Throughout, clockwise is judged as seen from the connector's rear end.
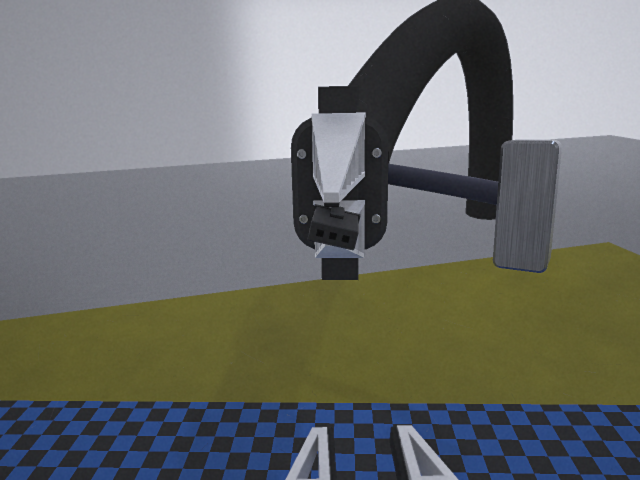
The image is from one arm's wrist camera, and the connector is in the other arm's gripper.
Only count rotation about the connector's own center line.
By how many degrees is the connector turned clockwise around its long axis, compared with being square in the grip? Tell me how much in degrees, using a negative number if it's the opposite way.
-13

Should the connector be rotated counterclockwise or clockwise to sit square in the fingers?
Clockwise
